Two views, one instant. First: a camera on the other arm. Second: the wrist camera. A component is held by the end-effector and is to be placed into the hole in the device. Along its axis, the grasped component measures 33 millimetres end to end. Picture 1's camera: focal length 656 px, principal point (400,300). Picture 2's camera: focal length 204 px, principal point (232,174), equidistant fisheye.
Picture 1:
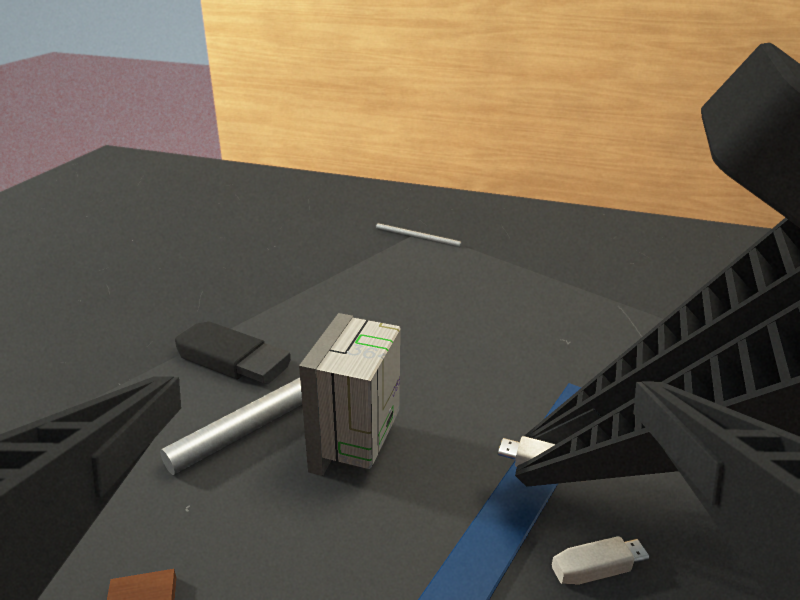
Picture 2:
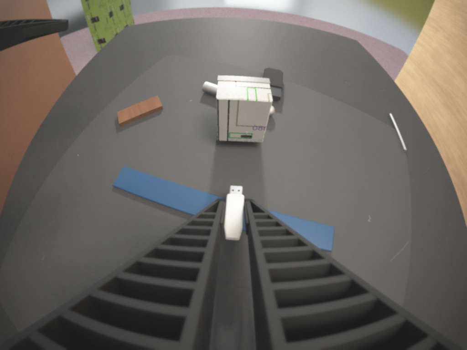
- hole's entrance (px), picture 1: (389,419)
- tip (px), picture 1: (500,446)
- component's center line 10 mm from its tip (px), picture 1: (526,453)
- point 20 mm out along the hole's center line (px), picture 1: (436,429)
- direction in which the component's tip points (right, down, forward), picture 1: [-0.93, -0.19, 0.30]
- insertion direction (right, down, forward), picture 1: [-0.95, -0.17, 0.25]
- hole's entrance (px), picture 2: (246,136)
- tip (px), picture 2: (236,186)
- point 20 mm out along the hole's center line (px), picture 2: (246,157)
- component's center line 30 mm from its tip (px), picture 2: (232,233)
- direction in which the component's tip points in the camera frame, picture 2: [0.07, -0.86, 0.51]
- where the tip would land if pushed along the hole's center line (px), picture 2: (236,130)
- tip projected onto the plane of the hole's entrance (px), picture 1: (383,420)
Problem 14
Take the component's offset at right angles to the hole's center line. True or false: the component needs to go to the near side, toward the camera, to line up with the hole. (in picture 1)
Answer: False
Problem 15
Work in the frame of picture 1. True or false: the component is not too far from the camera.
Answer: True
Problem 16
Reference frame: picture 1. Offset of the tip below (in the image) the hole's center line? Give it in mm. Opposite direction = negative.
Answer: 1.0
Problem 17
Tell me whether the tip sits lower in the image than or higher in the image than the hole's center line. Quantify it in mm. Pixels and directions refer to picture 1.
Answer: lower, 1.0 mm
